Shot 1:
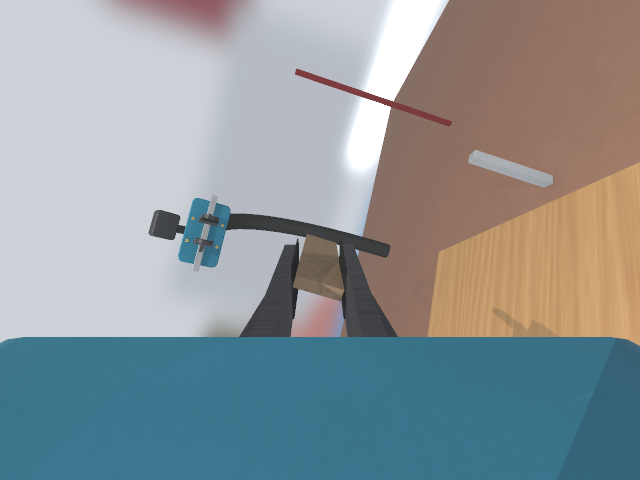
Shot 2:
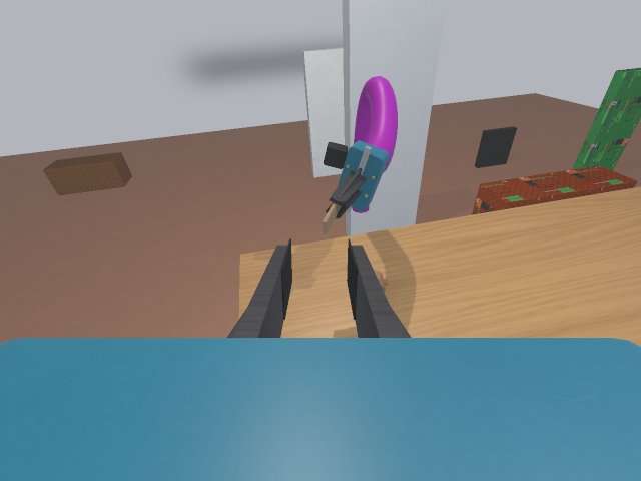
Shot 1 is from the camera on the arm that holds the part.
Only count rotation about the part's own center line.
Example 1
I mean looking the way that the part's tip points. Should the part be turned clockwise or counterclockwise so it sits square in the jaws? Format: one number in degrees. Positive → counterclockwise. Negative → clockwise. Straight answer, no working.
17.0
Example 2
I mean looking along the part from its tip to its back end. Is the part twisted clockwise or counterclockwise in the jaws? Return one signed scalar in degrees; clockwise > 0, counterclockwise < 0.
-17.0
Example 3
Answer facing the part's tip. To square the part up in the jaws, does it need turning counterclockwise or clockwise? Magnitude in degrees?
17.0° clockwise
